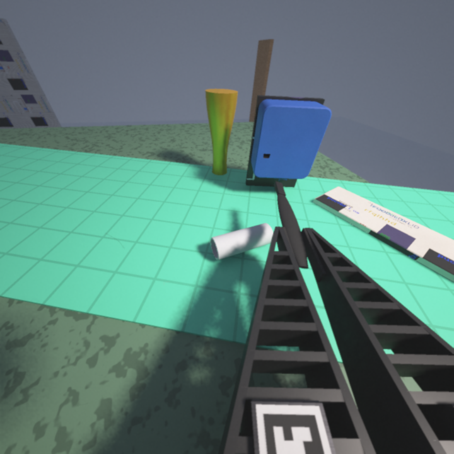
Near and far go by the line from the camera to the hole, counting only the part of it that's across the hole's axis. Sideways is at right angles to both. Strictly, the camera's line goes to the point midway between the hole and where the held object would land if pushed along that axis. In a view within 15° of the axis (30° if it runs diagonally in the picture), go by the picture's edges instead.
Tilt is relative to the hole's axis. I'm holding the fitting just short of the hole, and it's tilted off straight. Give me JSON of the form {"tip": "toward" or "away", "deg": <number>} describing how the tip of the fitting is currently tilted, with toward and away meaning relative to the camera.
{"tip": "toward", "deg": 2}

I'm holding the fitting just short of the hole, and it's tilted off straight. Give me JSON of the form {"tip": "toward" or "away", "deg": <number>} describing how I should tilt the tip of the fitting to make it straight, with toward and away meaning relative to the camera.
{"tip": "away", "deg": 2}

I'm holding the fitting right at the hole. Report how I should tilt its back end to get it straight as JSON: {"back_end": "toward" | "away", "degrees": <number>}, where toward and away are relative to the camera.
{"back_end": "toward", "degrees": 2}

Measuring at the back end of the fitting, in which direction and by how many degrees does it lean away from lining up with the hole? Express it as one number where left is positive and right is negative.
+2°

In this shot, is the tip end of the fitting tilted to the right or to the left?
It's tilted to the right.

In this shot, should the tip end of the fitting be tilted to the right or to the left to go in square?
It should be tilted to the left.

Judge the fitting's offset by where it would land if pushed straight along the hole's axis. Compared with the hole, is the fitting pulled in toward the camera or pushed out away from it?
Pushed out
